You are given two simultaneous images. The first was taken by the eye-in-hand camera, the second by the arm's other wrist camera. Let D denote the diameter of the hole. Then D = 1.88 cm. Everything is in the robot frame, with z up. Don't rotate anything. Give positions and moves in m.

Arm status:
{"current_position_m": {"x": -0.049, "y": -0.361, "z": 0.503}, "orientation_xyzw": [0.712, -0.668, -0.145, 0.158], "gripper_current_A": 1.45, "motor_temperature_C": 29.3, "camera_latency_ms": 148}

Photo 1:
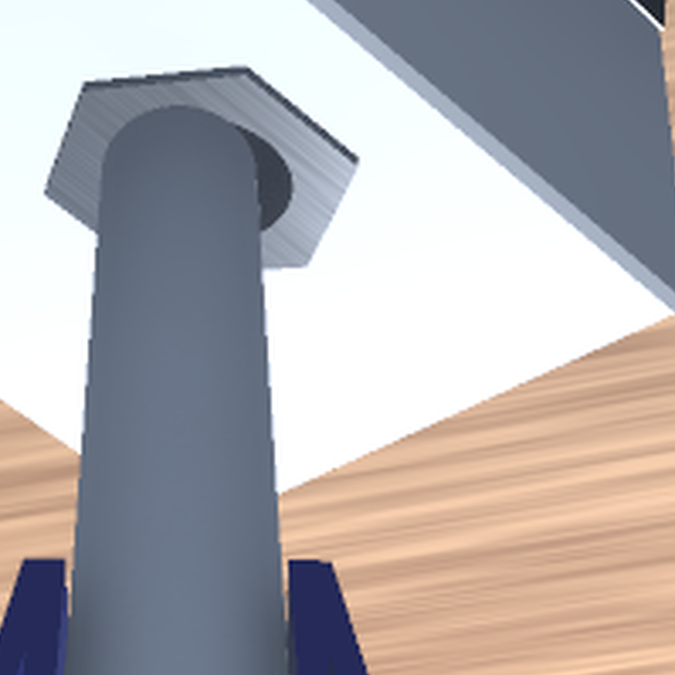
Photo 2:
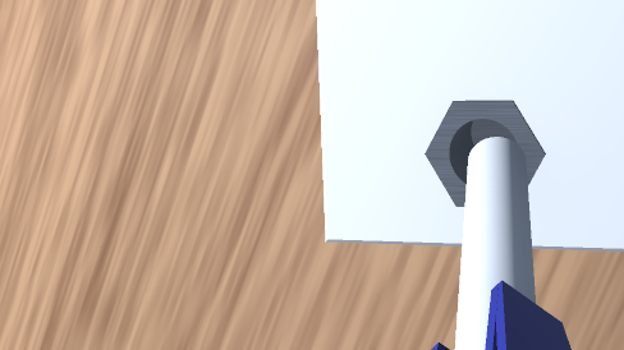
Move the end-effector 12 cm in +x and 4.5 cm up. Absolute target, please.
{"x": 0.071, "y": -0.361, "z": 0.548}
